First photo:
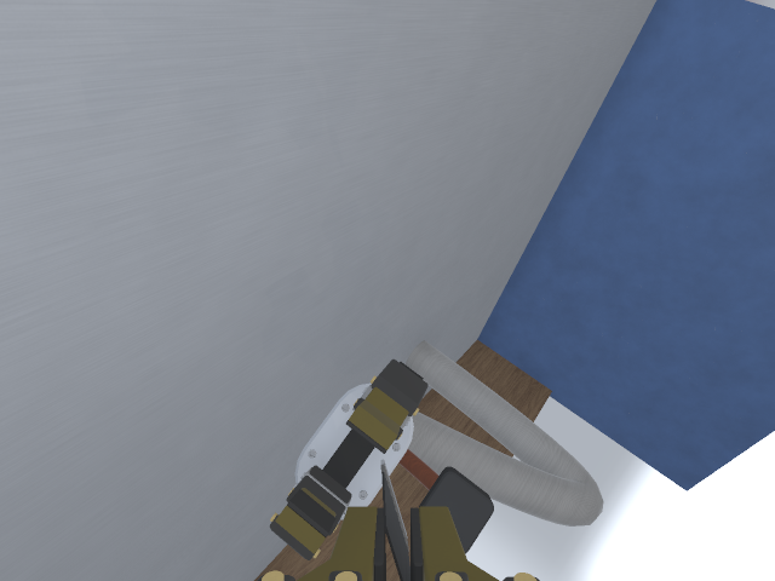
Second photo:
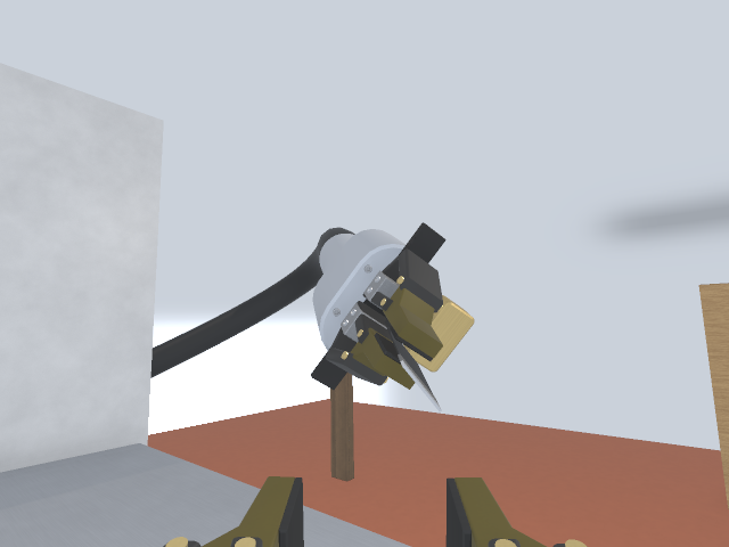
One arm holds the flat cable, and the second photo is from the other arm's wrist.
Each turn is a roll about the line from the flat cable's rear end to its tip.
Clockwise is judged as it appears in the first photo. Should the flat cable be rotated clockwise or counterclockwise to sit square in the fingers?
Clockwise
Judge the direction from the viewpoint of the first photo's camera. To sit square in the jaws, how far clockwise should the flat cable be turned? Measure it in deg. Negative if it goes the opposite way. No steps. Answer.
17
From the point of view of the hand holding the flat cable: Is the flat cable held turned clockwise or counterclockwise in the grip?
Counterclockwise
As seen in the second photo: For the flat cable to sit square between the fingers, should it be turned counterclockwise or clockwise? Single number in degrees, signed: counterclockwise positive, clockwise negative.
17
